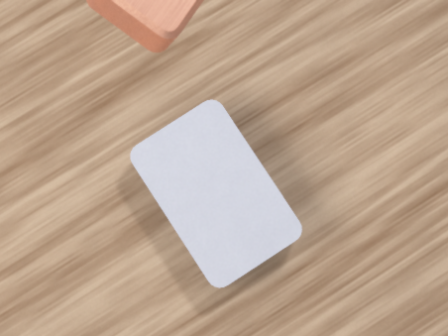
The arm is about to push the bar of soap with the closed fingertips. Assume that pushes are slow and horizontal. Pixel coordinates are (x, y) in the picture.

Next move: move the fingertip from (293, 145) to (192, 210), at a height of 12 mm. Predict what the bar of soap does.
It slides along with almost no turn.

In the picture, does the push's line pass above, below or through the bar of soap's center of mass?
Through it

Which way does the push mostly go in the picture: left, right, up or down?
left
